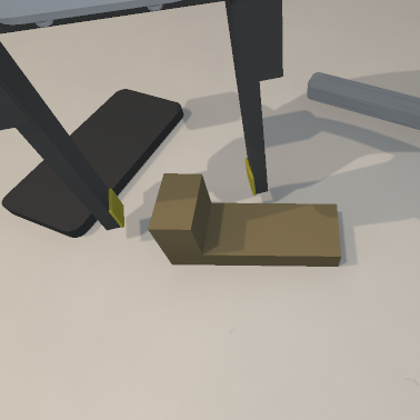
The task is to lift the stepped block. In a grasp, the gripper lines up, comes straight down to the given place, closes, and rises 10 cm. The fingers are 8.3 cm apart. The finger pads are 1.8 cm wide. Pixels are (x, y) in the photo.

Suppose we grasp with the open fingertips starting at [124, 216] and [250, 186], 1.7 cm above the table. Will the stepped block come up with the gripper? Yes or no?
Yes
